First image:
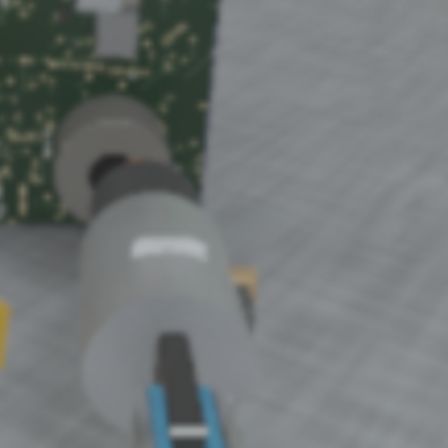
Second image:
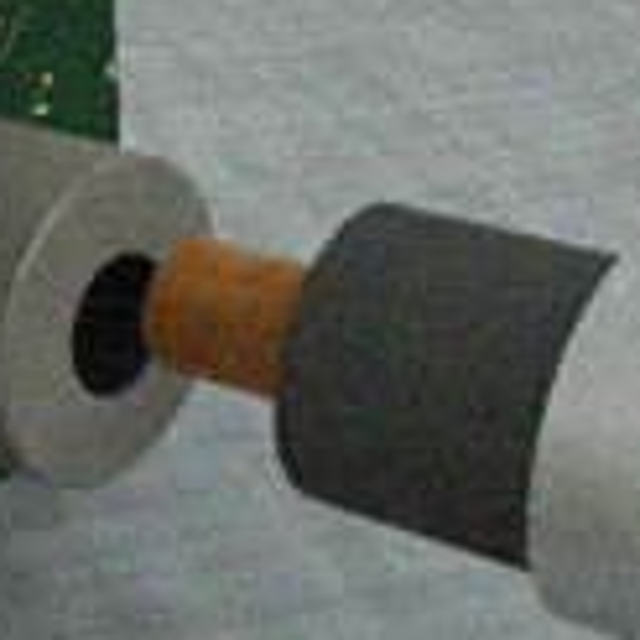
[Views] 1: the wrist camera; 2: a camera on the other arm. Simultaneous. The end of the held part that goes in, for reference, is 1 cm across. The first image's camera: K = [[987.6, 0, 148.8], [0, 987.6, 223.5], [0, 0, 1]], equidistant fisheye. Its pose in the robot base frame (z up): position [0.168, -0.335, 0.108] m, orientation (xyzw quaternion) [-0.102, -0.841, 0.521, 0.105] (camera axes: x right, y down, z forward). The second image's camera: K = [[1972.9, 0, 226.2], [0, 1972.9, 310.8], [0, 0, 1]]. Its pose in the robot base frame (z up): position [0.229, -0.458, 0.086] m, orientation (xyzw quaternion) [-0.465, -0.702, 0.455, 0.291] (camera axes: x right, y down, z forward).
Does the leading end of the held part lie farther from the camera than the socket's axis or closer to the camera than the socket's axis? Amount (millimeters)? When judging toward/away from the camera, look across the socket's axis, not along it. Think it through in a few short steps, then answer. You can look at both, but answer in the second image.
The second image: tip at x=183, y=302, socket at x=119, y=324
The first image: tip at x=139, y=179, socket at x=113, y=176
Let g be the gap along the axis, d the offset away from the second image's camera, and s the offset downward in the second image
s ≈ -2.9 mm
In the second image it looks 4.0 mm out along the axis: 0.82 g + 0.58 d + 0.01 s = 4.0
In the first image it looks 5.2 mm across the axis (right is positive): 0.78 d - 0.63 s = 5.2
Solving: g = 1.9 mm, d = 4.3 mm
Answer: 4.3 mm farther

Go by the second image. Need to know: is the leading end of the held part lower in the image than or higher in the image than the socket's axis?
higher

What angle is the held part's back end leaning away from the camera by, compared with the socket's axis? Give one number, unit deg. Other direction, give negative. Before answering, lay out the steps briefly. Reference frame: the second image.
If it were straight, the held part would be seen about 56° from end-on
It's seen about 56° from end-on
Its back end leans 56 - 56 = 0°
Answer: 0
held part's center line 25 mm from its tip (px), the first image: x=147, y=233
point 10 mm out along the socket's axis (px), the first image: x=115, y=196
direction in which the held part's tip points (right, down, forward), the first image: [-0.07, -0.44, 0.90]
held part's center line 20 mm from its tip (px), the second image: x=420, y=370
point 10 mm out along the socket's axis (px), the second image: x=233, y=359
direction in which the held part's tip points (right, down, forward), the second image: [-0.81, -0.23, 0.54]
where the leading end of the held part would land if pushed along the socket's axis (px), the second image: x=163, y=296
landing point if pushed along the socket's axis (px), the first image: x=138, y=176

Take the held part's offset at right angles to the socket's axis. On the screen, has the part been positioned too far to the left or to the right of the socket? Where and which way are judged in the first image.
It has been positioned too far to the right.

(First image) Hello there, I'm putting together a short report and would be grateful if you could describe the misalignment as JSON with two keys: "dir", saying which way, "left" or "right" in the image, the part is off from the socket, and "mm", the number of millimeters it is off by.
{"dir": "right", "mm": 5.2}

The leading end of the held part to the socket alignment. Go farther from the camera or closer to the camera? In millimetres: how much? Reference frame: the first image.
0.7 mm closer
